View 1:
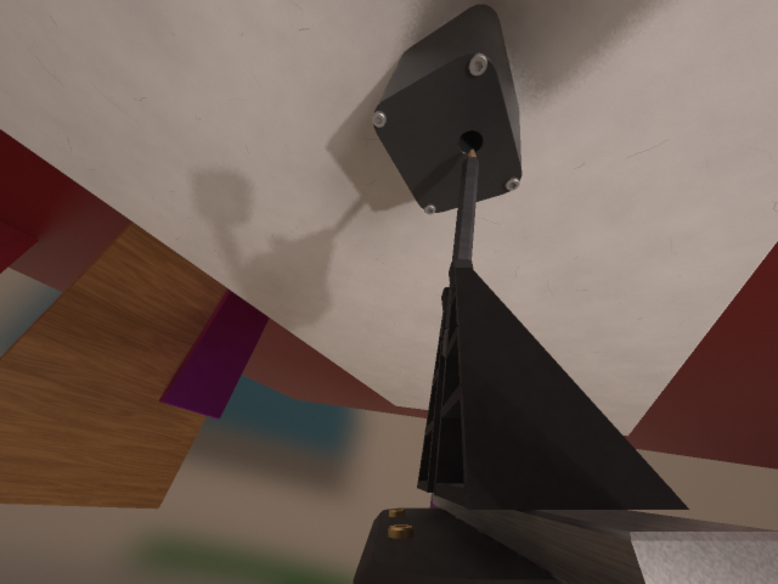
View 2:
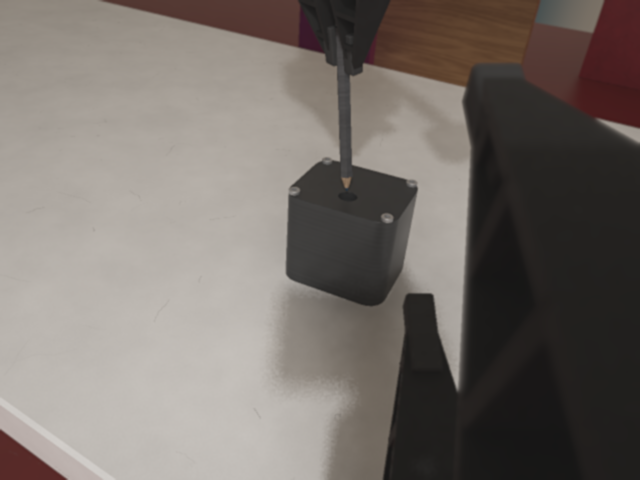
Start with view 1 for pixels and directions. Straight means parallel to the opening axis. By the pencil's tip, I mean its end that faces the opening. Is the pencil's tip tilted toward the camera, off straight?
Yes.
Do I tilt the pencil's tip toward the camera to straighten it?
No.
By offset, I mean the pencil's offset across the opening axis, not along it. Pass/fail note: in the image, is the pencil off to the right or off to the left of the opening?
Off to the right
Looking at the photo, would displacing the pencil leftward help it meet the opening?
Yes
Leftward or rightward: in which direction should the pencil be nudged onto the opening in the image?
Leftward
